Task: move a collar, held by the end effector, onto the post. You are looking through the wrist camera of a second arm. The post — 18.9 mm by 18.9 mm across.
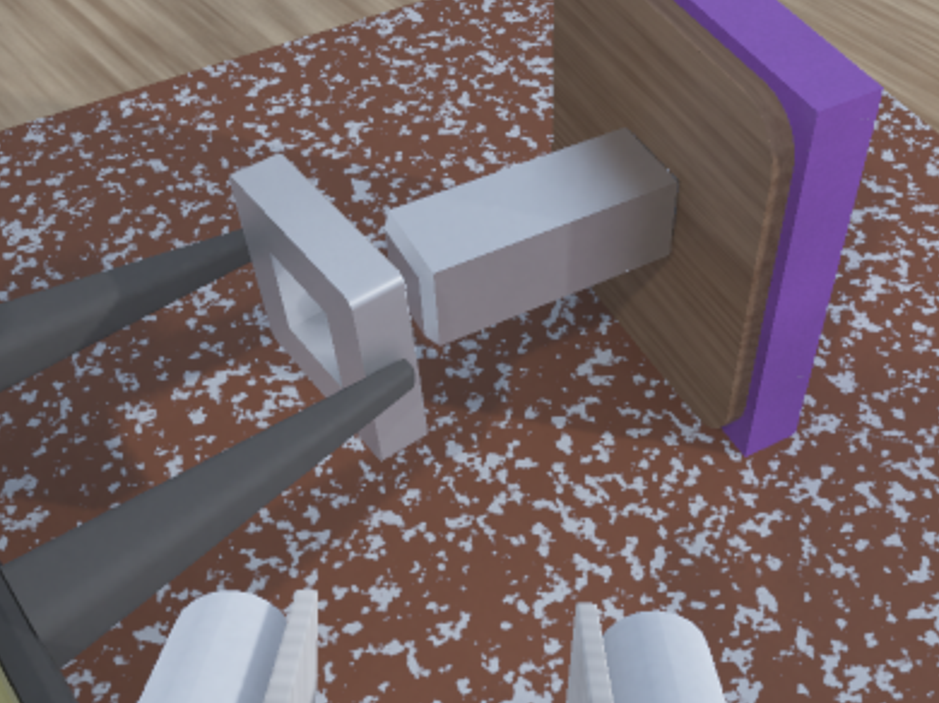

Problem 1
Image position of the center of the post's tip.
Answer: [404, 282]
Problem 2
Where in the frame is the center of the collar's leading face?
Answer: [354, 296]
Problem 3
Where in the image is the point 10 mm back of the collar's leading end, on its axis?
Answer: [307, 320]
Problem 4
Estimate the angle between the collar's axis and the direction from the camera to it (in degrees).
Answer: 73°
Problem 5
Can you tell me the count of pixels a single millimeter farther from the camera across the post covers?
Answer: 1.3
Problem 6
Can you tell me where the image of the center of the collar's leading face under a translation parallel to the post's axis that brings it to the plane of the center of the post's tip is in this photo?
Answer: [404, 277]
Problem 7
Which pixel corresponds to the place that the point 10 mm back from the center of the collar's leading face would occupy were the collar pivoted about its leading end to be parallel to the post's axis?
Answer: [303, 315]
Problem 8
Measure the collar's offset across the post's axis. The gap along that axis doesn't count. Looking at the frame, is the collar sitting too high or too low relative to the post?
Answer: Too high
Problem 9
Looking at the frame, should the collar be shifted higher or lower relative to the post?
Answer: Lower
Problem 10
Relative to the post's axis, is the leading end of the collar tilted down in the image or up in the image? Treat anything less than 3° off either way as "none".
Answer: up
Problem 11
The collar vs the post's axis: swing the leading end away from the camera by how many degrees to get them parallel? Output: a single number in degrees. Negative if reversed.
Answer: -5
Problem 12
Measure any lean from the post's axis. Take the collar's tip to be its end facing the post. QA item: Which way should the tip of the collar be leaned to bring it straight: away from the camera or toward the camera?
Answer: The tip should be leaned 5° toward the camera.
